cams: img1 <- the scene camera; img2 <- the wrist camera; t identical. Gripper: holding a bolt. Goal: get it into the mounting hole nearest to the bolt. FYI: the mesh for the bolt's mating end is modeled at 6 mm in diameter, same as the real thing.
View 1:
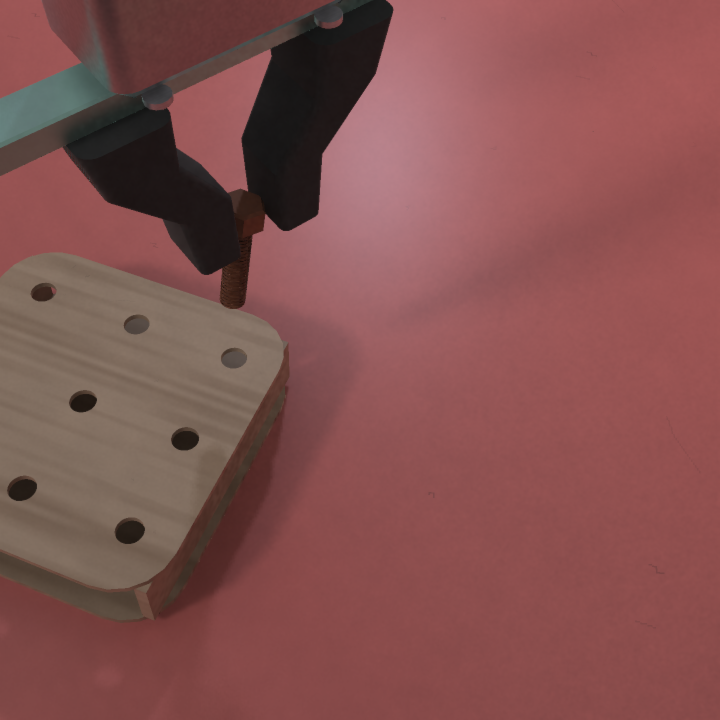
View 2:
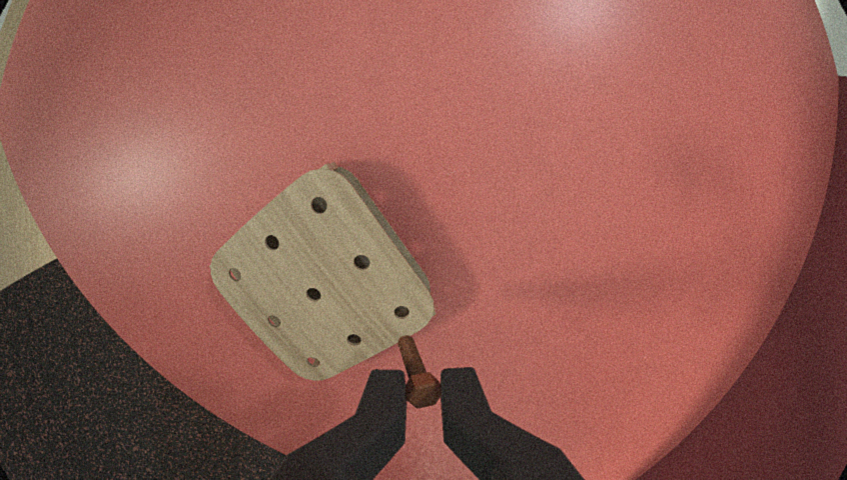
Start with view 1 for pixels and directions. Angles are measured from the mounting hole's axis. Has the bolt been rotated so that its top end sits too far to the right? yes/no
yes
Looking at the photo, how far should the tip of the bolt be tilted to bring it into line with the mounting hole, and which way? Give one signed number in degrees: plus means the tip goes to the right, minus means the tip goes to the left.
8°
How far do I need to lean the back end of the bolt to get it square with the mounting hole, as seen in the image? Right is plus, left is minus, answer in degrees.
-8°
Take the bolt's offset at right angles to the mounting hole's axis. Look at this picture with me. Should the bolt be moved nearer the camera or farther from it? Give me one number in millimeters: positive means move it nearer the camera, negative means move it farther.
+0.9 mm
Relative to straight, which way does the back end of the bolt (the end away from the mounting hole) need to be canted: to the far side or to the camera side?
Camera side
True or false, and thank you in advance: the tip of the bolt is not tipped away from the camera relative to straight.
True
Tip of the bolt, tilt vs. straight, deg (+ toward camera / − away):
6°
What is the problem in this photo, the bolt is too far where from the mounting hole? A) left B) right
B
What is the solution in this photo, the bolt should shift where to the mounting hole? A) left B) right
A
